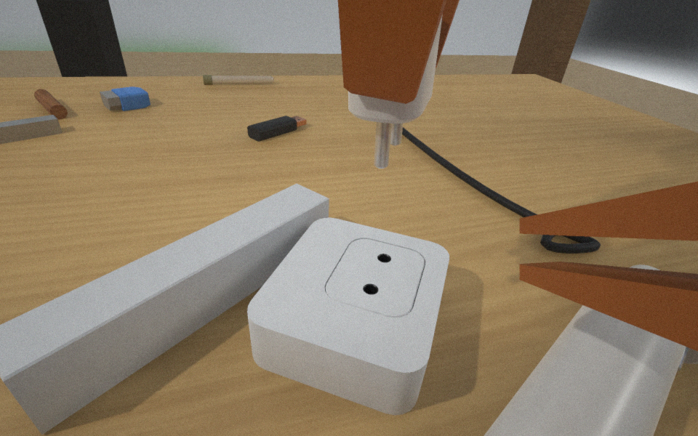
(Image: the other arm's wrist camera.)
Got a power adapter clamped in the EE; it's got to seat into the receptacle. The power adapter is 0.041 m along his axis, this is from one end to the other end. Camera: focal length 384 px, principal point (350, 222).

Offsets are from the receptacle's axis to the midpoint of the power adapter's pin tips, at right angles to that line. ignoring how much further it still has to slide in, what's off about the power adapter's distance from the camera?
it's too far

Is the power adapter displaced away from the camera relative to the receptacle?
Yes

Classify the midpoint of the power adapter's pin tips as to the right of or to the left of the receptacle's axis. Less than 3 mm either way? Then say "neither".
neither

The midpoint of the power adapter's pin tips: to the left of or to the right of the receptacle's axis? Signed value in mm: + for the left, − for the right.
1.8

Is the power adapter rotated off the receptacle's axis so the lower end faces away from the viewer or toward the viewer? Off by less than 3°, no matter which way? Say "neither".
neither
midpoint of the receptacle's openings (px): (377, 272)
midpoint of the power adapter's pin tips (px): (388, 154)
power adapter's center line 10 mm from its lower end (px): (390, 123)
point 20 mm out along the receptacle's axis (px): (383, 229)
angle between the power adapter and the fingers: 4.6°
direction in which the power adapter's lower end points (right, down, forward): [-0.02, 0.84, 0.55]
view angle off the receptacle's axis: 49.3°

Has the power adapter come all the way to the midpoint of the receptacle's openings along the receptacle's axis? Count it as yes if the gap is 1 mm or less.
no
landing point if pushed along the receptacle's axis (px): (374, 264)
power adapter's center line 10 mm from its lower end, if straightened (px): (392, 124)
